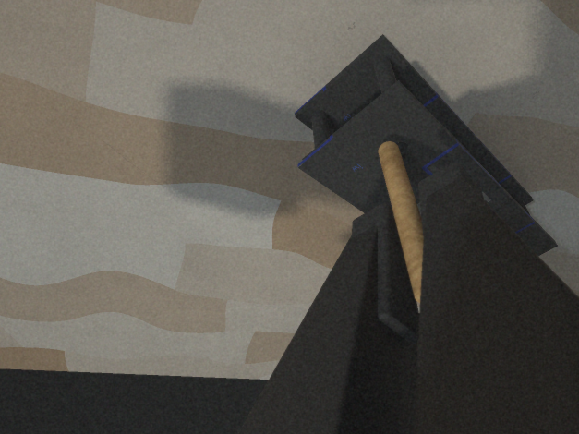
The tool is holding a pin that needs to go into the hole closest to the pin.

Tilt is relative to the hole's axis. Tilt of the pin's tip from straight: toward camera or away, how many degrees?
Away, 10°
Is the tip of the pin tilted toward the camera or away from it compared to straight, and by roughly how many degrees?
Away from the camera, 10°
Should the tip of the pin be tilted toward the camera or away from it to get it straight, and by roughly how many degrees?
Toward the camera, 10°
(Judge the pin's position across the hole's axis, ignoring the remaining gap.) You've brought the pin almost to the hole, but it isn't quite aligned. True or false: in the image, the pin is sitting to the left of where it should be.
True
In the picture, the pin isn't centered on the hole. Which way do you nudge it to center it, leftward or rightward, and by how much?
Rightward, 2.9 mm
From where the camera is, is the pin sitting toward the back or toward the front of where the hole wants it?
front
